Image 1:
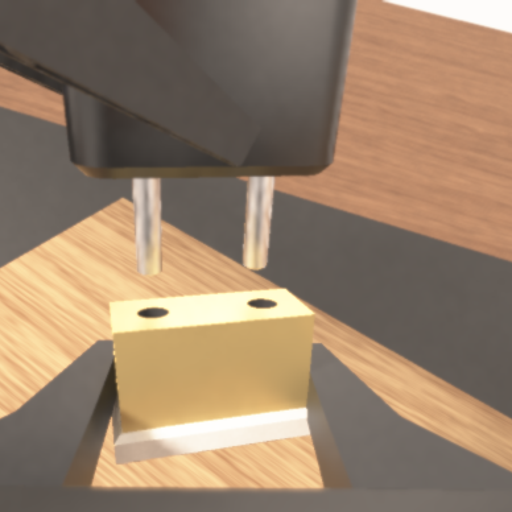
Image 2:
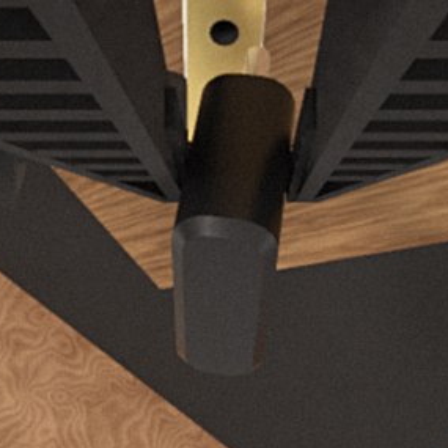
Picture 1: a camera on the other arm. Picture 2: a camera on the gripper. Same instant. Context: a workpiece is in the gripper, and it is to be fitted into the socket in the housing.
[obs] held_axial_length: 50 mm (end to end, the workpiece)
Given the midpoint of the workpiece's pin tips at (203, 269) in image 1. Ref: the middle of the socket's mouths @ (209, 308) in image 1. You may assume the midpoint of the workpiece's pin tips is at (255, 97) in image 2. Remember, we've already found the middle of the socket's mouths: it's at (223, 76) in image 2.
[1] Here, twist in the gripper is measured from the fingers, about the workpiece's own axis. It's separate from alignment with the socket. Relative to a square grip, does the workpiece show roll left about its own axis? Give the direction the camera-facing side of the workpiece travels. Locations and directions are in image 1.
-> yes

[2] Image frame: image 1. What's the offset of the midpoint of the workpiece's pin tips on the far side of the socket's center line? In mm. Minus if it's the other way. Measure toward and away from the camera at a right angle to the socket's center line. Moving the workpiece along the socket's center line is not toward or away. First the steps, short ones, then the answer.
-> Image 1: tip at (203, 269), socket at (209, 308)
Image 2: tip at (255, 97), socket at (223, 76)
Let g be the gap along the axis, d the offset away from image 1's camera, and s the offset to the right in image 1
s ≈ -0.9 mm
In image 1 it looks 6.9 mm out along the axis: 0.94 g + 0.35 d = 6.9
In image 2 it looks 6.2 mm across the axis (right is positive): 0.97 d - 0.22 s = 6.2
Solving: g = 5.0 mm, d = 6.2 mm
Answer: 6.2

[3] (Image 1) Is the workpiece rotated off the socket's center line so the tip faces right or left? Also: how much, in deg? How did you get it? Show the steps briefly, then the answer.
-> Tip at (203, 269)
30 mm back along its center line: (207, 77)
If it were straight, that would be at (201, 78)
The difference has a component of 5.9 px right
At about 6.7 px/mm, that's 5.9 / 6.7 = 0.9 mm
Its back end leans asin(0.9 / 30) = 2° that way, so its tip points left
Answer: left, 2°

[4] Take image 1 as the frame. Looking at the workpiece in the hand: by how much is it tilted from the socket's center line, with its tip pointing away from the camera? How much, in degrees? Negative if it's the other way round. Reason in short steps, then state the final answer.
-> If it were straight, the workpiece would be seen about 74° from end-on
It's seen about 68° from end-on
Its back end leans 74 - 68 = 6° toward the camera, so its tip points away from the camera
Answer: 6

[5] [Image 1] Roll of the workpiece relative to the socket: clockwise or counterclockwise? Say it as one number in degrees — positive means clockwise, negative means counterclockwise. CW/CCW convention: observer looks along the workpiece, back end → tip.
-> 0

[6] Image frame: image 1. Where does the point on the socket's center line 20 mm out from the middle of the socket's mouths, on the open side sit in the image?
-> (208, 185)

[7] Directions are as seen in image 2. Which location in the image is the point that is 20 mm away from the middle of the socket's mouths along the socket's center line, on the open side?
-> (221, 151)

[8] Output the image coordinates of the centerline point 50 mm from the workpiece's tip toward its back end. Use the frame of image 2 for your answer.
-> (220, 313)

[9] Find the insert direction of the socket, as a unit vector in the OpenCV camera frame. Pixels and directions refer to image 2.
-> [0.00, -0.87, 0.50]

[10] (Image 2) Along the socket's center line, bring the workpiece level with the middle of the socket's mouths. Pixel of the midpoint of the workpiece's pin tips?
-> (255, 79)

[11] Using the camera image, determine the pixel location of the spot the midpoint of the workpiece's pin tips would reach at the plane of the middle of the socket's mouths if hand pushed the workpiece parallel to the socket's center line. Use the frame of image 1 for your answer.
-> (203, 296)
